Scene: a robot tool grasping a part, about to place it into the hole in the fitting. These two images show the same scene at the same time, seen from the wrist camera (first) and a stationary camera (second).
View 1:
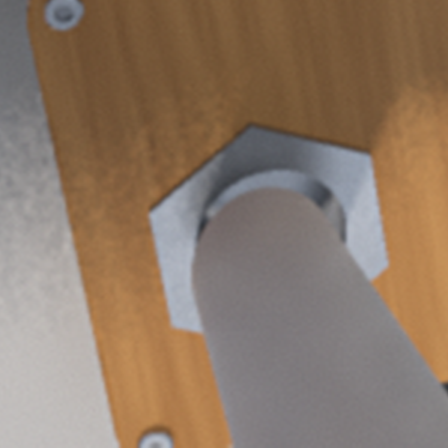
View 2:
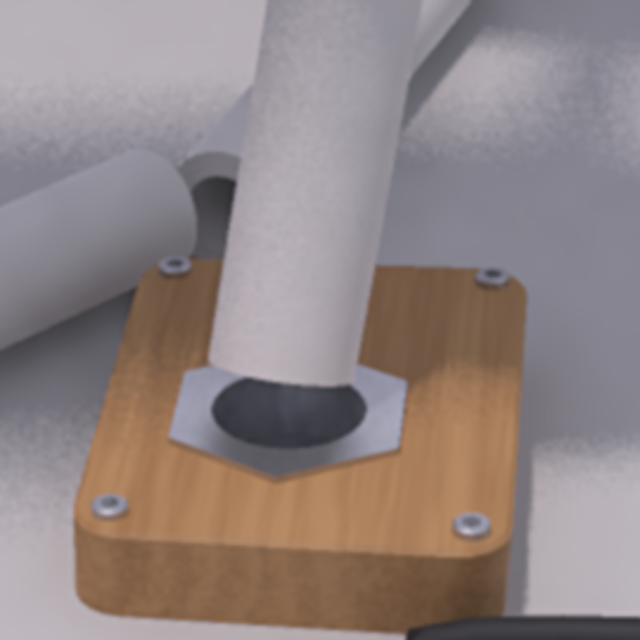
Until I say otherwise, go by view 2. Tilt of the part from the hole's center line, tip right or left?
left
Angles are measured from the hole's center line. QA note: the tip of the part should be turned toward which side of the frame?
Right
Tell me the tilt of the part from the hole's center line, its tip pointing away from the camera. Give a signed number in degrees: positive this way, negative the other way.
-20.2
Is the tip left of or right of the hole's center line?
left
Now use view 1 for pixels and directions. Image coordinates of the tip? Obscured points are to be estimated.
(265, 267)
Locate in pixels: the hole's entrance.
(271, 240)
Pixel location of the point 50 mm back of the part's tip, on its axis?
(335, 419)
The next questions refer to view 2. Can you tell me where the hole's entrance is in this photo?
(288, 408)
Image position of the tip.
(280, 369)
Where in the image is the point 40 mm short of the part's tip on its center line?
(329, 86)
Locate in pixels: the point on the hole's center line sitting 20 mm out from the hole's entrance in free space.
(292, 285)
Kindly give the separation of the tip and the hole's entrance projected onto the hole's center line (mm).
6.0 mm
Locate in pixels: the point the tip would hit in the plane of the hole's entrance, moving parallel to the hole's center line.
(279, 405)
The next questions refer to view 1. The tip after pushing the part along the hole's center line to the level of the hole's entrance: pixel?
(261, 238)
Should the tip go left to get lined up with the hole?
no
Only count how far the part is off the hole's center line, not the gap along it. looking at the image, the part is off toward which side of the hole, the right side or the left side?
the left side
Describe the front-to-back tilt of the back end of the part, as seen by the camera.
Leaning toward the camera
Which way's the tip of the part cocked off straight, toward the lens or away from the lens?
Away
